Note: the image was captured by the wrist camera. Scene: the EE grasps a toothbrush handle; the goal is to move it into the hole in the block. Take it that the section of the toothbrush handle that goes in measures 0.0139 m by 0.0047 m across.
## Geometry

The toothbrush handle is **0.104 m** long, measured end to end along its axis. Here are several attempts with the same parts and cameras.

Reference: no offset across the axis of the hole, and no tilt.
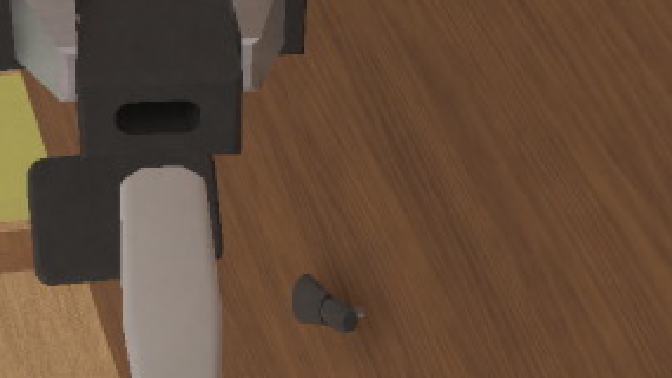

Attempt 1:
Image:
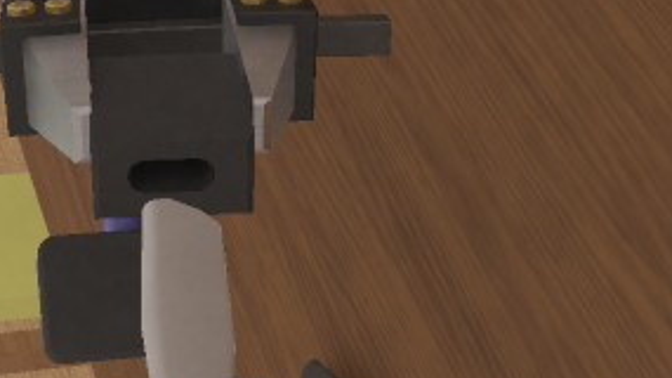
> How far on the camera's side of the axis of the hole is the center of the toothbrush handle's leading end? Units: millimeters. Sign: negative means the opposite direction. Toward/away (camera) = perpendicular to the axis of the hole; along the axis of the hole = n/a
1.1
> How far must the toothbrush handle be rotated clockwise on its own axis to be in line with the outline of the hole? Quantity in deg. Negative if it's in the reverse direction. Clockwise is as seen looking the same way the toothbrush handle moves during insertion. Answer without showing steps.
-24
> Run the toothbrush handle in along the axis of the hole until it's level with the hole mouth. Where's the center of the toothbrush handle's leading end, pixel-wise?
[177, 169]

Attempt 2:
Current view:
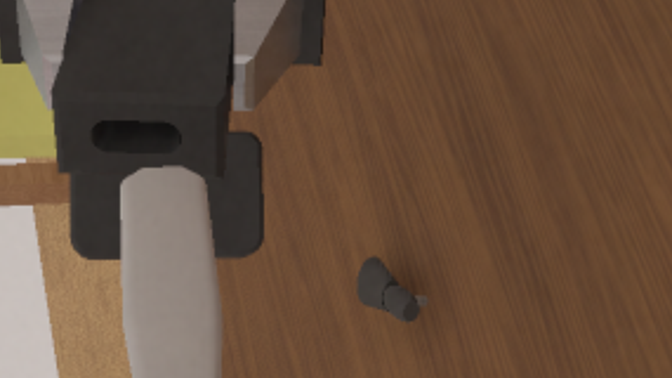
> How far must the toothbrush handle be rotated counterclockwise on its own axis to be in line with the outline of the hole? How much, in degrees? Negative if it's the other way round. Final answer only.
0
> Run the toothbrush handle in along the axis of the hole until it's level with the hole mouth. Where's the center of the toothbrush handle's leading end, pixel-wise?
[168, 141]

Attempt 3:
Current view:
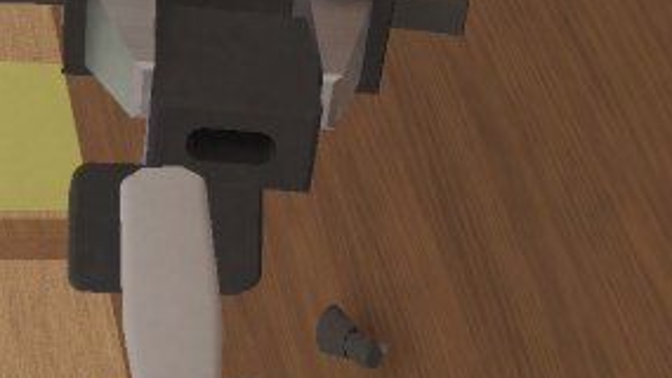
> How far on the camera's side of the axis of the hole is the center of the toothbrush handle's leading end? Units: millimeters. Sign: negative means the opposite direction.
0.8
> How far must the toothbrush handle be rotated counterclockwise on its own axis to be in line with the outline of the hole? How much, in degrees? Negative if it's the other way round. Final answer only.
-5
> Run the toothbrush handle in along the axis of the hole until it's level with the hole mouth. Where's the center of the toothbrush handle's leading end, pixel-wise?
[164, 141]

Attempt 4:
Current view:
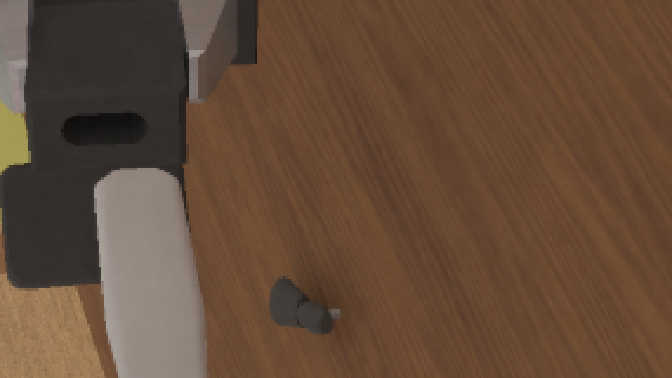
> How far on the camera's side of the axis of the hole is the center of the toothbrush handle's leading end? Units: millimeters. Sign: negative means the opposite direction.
4.4
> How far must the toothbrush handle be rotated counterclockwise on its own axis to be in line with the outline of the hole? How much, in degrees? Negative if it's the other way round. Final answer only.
0
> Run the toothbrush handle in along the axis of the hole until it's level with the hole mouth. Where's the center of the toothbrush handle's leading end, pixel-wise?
[133, 107]

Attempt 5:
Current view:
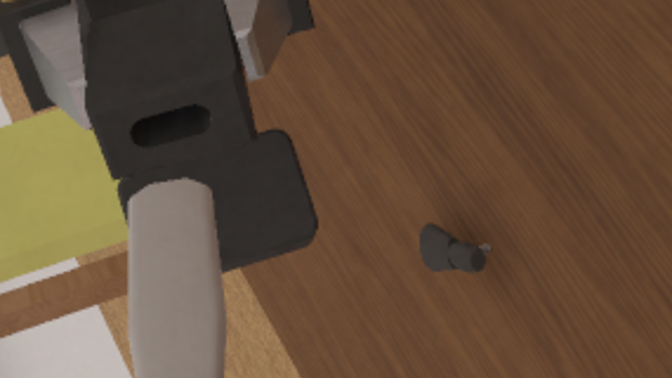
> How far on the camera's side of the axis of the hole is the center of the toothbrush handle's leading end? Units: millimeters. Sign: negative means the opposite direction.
4.6
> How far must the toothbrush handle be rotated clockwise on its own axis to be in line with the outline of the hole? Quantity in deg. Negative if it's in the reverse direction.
-7
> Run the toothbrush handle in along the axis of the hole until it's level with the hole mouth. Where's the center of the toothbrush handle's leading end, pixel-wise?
[162, 105]

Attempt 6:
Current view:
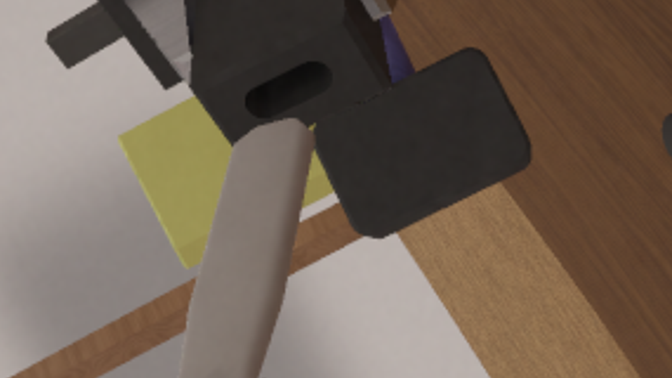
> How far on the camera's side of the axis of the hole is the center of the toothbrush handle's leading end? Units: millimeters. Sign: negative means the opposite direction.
-1.1
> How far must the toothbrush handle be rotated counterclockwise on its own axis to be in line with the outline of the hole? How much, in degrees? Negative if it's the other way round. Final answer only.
6
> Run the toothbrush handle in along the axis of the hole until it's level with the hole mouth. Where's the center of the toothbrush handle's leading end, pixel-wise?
[276, 96]

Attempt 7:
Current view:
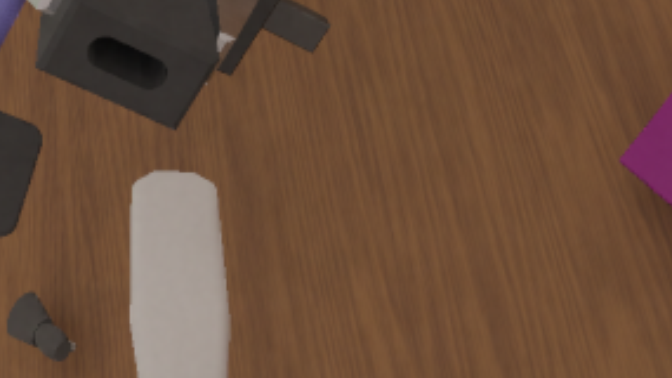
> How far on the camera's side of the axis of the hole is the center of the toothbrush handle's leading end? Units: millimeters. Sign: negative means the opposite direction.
-8.4
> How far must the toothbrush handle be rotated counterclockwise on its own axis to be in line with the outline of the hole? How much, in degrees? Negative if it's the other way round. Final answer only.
-26
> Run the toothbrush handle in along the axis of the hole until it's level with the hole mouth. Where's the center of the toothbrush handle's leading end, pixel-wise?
[164, 100]
